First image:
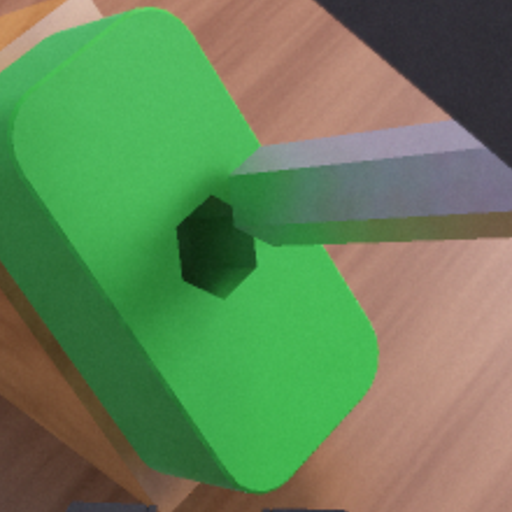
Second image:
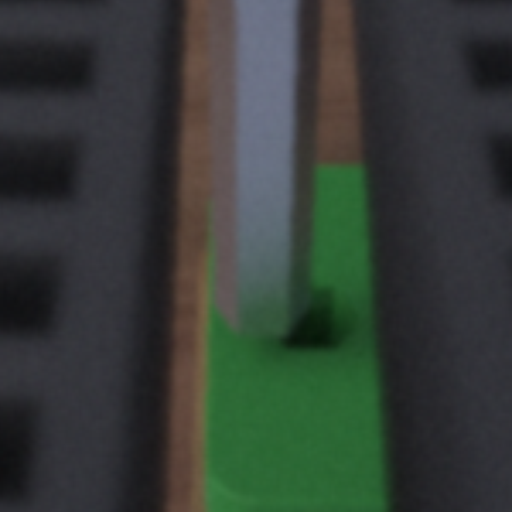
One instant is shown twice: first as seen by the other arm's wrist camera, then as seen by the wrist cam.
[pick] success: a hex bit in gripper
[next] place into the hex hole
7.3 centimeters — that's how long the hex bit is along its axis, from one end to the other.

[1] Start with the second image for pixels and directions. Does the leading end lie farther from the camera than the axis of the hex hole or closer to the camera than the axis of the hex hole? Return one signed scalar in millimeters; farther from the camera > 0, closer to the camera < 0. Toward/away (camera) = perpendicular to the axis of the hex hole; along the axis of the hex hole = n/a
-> -2.4
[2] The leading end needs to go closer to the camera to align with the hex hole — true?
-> No
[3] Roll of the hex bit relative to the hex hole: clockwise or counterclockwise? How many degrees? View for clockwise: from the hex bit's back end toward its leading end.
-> 0°
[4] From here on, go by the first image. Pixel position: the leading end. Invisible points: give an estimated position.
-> (263,196)
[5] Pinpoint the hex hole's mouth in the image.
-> (217,247)
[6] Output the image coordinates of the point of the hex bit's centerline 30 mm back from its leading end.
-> (482,177)
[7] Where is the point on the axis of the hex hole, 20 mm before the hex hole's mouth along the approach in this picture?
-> (346,244)
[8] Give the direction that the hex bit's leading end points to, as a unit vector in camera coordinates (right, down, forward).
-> [-0.55, 0.06, 0.83]
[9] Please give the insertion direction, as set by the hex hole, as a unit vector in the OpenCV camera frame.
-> [-0.56, 0.05, 0.83]
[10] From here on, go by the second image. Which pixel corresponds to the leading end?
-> (262,307)
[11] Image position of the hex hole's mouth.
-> (311,317)
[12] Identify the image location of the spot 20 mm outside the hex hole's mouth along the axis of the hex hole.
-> (317,180)
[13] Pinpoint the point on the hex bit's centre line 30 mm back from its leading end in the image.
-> (264,86)
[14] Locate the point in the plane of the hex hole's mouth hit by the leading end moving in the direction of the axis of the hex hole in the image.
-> (261,333)
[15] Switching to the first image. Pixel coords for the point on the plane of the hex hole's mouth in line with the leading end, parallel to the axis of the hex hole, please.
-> (239,198)
